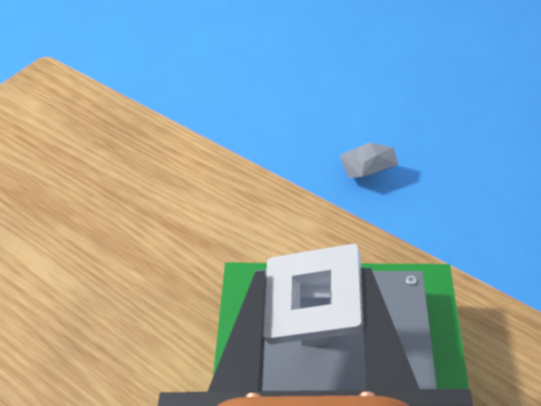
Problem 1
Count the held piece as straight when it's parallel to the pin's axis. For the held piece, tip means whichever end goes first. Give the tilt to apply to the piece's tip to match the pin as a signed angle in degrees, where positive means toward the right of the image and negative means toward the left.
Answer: -16°
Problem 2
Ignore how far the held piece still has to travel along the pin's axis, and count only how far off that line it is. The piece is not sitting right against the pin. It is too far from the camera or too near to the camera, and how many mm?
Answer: Too near to the camera, by 9.8 mm.
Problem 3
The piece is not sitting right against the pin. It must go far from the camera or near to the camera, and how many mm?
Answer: Far from the camera, by 9.8 mm.
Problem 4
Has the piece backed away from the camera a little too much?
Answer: No
